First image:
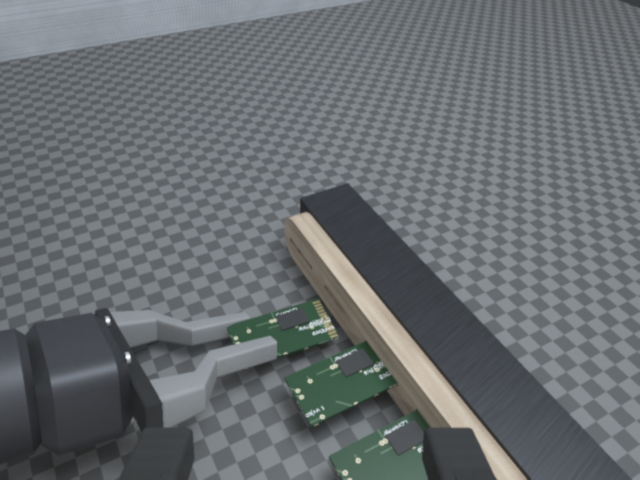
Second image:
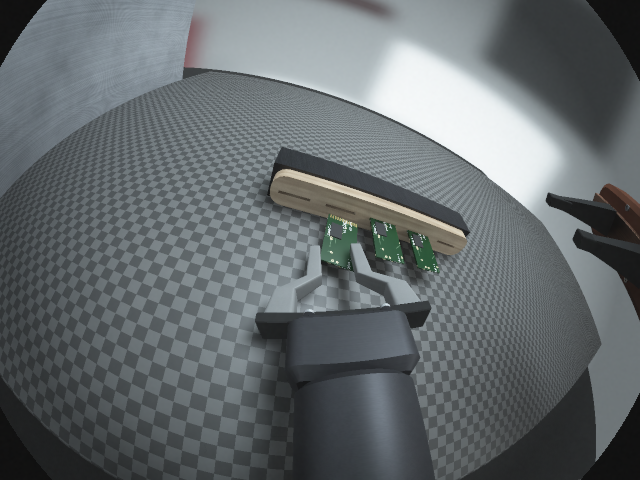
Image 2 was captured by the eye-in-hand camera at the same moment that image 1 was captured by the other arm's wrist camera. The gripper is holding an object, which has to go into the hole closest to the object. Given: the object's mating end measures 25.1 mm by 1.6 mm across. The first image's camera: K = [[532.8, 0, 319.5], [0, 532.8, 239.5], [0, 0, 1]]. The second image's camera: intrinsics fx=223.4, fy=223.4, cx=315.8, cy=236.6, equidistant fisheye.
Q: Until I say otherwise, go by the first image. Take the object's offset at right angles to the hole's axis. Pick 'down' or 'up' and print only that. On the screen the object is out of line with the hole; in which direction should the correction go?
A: up
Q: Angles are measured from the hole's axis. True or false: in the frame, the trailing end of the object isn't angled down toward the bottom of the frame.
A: True
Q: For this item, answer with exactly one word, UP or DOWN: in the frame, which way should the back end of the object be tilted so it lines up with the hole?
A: DOWN
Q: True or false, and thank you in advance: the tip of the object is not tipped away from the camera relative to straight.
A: True
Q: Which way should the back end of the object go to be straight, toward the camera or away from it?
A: Toward the camera, by 4°.
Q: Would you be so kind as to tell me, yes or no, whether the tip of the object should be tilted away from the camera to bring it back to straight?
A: Yes
